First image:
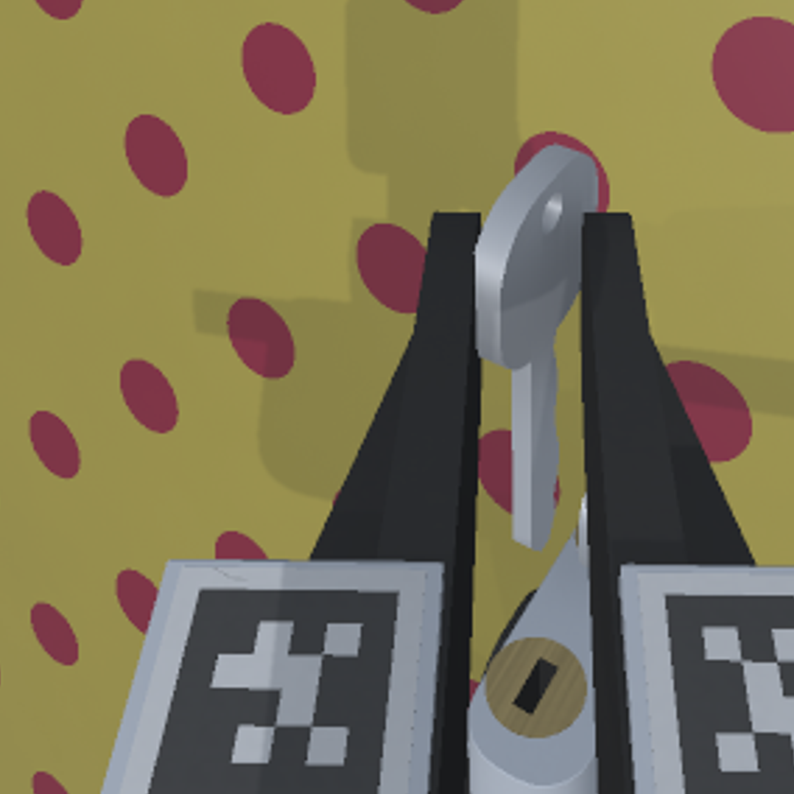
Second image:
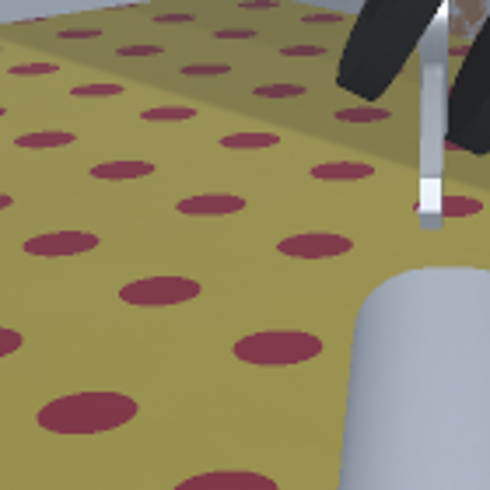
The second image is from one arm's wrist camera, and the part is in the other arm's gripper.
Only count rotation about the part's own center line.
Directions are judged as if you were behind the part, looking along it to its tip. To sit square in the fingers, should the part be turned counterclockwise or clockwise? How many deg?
29 deg counterclockwise
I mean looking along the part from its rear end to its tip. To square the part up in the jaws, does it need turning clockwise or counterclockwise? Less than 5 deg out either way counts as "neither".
Counterclockwise
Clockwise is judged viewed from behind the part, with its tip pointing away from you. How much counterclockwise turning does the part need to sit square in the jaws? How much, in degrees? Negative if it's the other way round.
29
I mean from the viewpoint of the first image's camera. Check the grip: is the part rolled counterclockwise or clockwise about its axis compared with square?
Clockwise
